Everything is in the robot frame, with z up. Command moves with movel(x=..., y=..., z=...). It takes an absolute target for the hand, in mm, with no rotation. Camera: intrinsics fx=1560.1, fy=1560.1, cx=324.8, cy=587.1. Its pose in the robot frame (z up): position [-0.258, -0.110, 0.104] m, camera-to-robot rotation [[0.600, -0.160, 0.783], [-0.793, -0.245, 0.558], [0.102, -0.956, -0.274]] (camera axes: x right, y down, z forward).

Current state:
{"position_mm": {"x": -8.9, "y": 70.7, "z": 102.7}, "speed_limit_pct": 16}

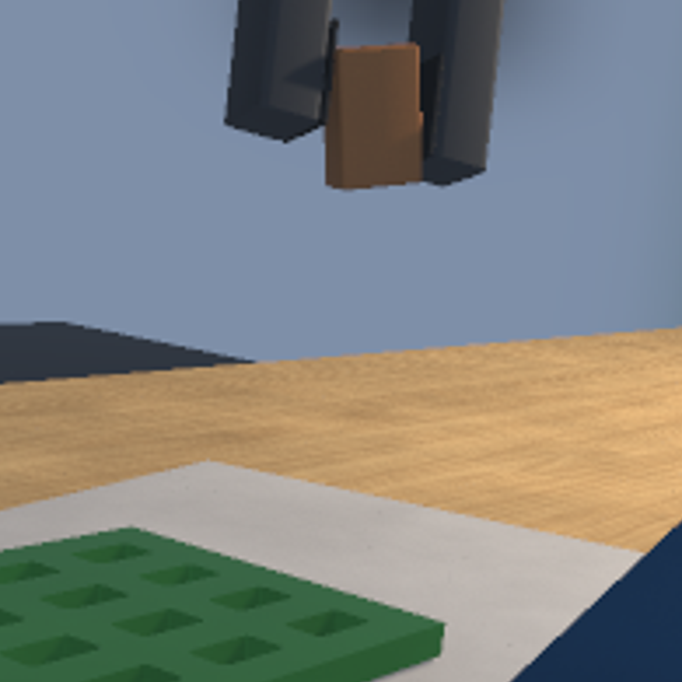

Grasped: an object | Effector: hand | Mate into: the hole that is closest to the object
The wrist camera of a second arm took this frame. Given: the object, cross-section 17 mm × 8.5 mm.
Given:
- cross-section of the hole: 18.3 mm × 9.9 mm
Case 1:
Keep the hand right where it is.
movel(x=-8.9, y=70.7, z=102.7)
